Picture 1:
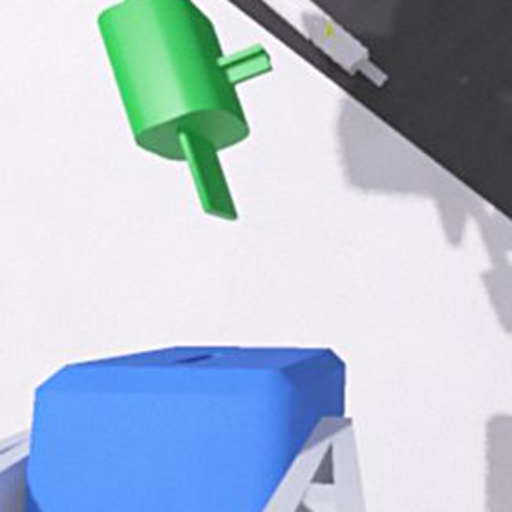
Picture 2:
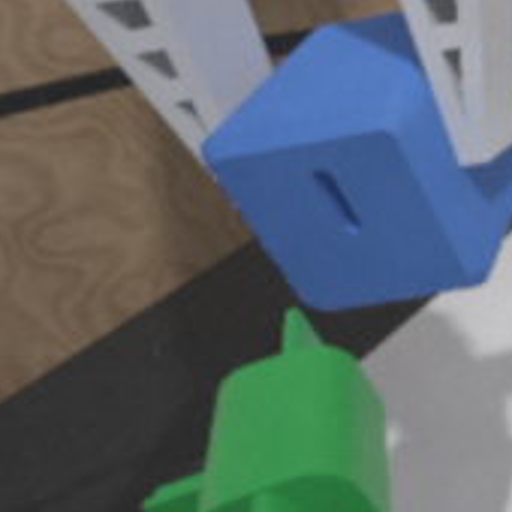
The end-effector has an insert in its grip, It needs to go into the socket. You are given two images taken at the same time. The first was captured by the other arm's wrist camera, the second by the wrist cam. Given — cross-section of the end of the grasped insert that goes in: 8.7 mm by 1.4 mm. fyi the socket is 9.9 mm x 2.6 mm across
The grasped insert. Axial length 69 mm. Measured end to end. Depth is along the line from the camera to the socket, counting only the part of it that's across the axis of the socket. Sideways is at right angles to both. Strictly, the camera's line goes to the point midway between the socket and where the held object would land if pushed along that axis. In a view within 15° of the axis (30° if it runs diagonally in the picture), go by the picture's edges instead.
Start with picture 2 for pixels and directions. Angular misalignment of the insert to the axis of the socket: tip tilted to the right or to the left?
Left
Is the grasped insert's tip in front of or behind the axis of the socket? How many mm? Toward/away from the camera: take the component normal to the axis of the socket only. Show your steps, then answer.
Picture 2: tip at (309, 335), socket at (337, 202)
Picture 1: tip at (222, 216), socket at (199, 358)
Let g be the gap along the axis, d the offset away from picture 2's camera, and s the offset to the right in picture 2
s ≈ 5.6 mm
In picture 2 it looks 15.2 mm out along the axis: 0.66 g + 0.75 d - 0.03 s = 15.2
In picture 1 it looks 20.4 mm out along the axis: 0.99 g + 0.02 d + 0.11 s = 20.4
Solving: g = 19.9 mm, d = 3.0 mm
So: 3.0 mm behind
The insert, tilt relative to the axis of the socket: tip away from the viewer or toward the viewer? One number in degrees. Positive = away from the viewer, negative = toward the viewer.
17
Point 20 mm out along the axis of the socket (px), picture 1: (208, 207)
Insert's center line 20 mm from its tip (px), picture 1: (181, 94)
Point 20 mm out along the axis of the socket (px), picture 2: (271, 298)
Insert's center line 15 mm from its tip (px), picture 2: (305, 418)
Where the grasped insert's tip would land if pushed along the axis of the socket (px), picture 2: (368, 239)
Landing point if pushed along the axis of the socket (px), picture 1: (215, 352)
